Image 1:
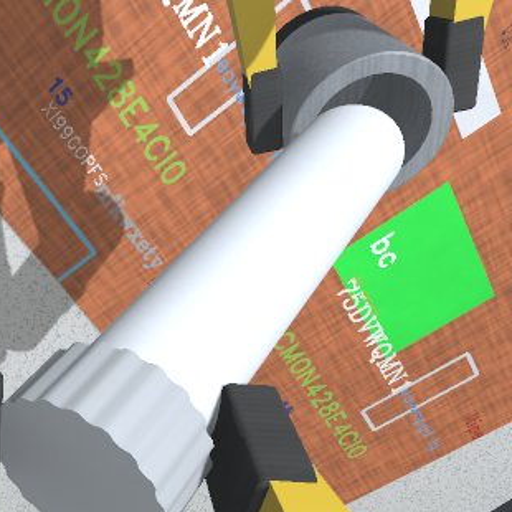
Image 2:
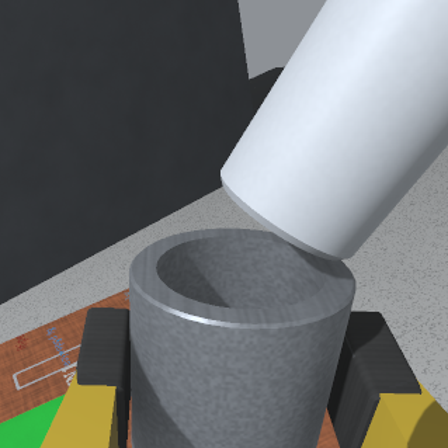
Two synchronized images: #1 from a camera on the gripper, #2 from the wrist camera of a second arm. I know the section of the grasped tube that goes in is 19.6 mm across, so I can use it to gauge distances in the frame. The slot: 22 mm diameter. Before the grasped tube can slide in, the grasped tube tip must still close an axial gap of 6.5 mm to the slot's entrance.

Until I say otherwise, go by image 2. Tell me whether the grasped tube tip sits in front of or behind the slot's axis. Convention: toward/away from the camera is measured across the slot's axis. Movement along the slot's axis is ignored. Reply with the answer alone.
behind
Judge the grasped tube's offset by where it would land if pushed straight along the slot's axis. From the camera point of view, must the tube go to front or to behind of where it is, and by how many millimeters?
To front, 2.1 mm
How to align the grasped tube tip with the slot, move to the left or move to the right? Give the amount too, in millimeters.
left, 4.6 mm
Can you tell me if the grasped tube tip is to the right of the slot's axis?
yes
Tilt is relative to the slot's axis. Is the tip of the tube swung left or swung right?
It's swung left.
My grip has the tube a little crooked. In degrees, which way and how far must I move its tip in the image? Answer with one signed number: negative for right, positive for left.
-27.9°
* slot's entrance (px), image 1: [368, 132]
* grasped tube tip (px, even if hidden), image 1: [348, 154]
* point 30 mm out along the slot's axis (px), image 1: [414, 187]
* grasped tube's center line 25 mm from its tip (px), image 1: [301, 209]
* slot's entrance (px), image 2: [238, 268]
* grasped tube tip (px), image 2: [281, 217]
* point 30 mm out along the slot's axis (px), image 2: [267, 1]
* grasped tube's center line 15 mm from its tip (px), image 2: [363, 105]
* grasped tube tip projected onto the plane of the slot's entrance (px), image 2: [274, 264]
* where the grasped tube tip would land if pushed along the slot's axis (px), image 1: [340, 143]
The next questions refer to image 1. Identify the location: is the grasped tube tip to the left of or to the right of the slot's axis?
left
